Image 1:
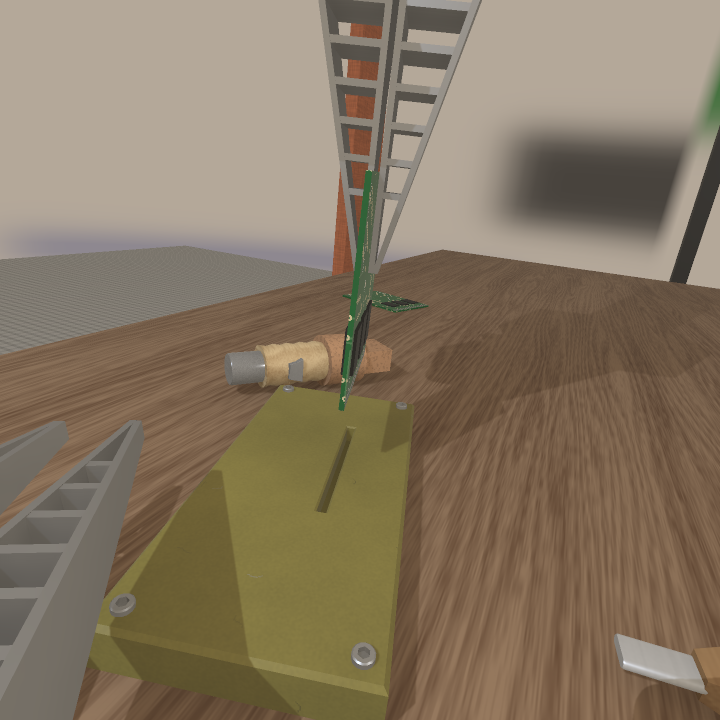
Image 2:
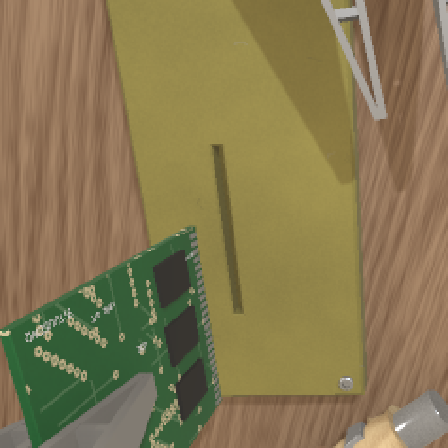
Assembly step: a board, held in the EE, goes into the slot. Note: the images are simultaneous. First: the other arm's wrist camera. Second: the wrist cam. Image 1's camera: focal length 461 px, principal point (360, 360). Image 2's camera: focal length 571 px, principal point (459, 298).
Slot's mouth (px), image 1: (338, 462)
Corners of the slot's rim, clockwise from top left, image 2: (211, 145), (221, 145), (242, 314), (233, 314)

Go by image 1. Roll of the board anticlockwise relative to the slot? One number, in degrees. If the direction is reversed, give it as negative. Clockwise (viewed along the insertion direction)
1

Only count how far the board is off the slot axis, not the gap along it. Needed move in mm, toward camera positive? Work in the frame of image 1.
15.8 mm

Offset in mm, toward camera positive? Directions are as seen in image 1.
-15.8 mm
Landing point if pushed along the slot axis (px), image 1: (347, 438)
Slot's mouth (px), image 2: (227, 234)
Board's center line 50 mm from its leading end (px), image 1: (371, 227)
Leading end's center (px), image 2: (206, 317)

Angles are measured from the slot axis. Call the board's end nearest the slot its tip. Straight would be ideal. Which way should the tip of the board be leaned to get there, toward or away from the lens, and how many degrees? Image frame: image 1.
Toward the lens, 2°

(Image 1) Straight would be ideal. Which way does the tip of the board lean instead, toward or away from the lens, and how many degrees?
Away from the lens, 2°
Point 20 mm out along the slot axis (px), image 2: (203, 255)
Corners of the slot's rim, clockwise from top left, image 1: (347, 426), (354, 427), (326, 511), (316, 510)
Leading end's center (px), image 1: (353, 378)

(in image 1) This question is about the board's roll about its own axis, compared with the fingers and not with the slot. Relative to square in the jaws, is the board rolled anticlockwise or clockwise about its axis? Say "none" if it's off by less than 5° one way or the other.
none
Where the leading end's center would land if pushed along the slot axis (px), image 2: (233, 286)

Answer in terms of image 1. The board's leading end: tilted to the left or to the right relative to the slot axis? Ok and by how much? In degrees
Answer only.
Left, 1°
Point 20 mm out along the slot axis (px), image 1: (343, 407)
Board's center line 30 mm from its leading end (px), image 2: (153, 370)
